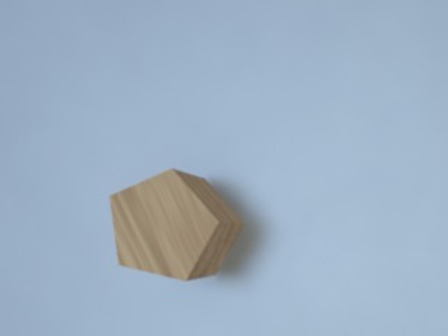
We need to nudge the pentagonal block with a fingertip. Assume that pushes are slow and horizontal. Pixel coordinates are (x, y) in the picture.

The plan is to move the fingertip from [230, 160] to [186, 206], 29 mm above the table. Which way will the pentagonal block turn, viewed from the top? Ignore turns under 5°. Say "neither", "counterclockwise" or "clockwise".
neither
